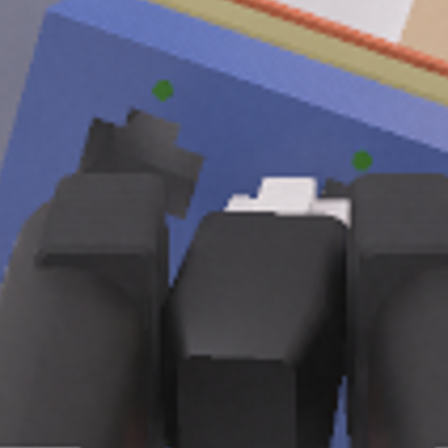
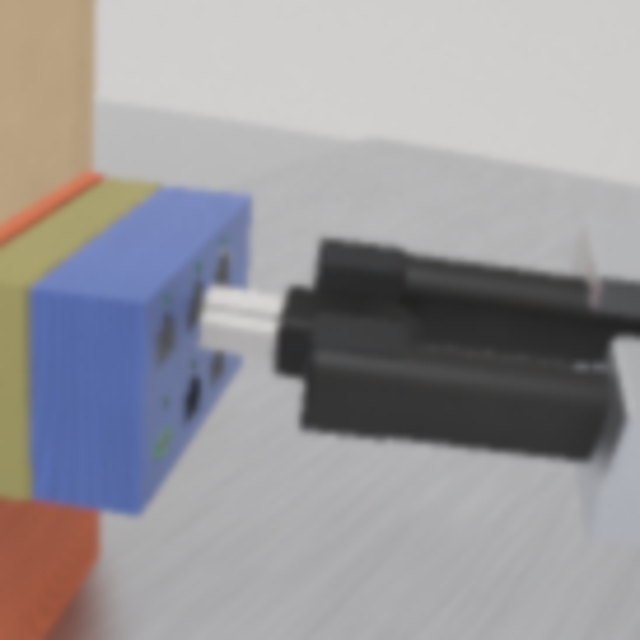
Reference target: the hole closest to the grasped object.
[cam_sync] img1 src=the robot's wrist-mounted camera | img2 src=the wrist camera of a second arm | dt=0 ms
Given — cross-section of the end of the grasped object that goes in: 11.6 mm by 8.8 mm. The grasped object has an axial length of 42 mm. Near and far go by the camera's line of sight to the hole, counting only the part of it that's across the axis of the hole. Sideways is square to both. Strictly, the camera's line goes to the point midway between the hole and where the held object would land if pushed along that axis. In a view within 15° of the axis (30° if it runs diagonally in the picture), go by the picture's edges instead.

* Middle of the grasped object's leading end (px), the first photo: (290,229)
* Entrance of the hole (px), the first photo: (334,238)
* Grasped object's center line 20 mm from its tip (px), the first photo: (268,305)
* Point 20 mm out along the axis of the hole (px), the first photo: (310,296)
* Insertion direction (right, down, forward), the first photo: [0.15, -0.30, 0.94]
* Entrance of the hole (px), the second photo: (196,308)
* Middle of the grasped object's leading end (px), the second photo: (205,316)
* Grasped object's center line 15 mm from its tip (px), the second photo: (280,329)
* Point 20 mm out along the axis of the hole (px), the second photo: (294,320)
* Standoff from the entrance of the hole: 3.1 mm
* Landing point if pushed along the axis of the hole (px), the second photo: (190,314)
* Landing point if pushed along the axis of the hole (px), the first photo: (294,222)
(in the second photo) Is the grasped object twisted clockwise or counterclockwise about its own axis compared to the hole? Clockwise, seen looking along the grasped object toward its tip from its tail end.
Counterclockwise
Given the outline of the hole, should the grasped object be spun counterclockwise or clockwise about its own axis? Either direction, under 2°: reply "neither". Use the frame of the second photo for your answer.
Clockwise
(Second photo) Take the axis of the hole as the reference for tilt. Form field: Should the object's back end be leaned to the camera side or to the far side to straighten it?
The back end should be leaned 4° to the camera side.
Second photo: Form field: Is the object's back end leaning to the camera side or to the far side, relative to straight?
The back end leans 4° to the far side.
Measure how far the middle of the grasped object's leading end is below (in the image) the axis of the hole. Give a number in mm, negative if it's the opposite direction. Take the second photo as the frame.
1.3
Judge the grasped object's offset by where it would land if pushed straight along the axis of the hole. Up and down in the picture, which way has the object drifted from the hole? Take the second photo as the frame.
Down
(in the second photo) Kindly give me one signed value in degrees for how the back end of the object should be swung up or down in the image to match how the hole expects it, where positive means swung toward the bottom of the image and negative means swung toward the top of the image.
-2°
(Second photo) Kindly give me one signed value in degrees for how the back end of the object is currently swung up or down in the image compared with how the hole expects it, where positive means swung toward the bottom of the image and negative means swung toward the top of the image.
+2°
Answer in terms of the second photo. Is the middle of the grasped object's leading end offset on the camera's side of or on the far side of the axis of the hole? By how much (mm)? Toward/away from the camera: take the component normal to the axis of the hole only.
4.2 mm to the camera's side
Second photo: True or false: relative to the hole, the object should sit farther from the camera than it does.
True
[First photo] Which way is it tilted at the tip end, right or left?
left
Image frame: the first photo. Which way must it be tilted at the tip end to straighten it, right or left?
right
